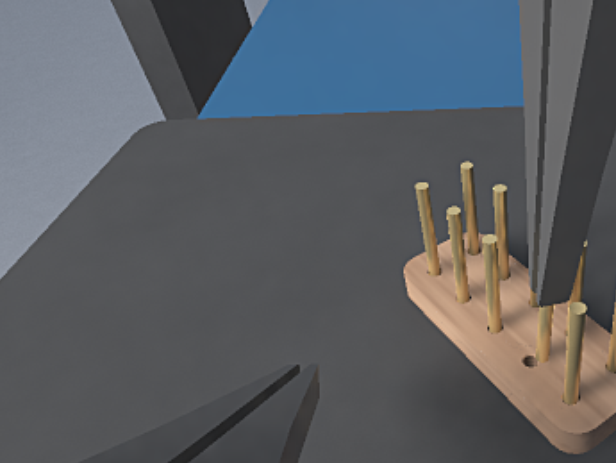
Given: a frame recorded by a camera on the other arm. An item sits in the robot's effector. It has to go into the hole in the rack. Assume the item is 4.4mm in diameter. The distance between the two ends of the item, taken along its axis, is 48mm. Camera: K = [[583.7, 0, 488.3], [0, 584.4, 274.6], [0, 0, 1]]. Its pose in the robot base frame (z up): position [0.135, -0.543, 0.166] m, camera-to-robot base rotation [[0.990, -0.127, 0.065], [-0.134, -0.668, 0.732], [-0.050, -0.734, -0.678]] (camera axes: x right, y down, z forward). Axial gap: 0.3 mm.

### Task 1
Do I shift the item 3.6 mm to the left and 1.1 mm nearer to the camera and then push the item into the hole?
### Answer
No. Tilt the item's rear end 2.4° to the left and 2.1° nearer to the camera, pivoting on its tip. Then make that move, and push it straight in.
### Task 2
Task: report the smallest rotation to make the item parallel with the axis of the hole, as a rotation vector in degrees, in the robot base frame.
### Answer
[2, -3, 0]
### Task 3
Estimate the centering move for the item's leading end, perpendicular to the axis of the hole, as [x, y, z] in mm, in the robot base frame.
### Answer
[-3.8, -0.4, 0.0]
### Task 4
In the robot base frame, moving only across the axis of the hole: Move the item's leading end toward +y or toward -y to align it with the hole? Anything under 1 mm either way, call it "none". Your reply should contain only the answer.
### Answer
none
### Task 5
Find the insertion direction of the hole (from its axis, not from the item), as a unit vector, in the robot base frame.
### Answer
[0.00, 0.00, -1.00]
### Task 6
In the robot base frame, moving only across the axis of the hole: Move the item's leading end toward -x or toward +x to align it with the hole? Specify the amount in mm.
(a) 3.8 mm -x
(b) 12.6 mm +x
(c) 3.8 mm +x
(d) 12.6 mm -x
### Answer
a
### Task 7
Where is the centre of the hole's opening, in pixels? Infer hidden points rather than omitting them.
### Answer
(530, 360)
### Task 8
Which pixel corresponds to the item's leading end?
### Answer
(542, 357)
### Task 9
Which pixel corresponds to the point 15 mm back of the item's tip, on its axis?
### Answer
(545, 324)
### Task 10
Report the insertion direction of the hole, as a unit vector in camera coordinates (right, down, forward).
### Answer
[0.05, 0.73, 0.68]
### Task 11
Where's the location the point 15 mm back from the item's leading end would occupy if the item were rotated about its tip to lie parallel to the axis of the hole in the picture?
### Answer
(542, 325)
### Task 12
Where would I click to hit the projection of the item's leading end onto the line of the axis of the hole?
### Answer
(530, 359)
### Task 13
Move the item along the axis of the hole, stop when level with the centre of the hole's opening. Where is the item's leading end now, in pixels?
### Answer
(542, 357)
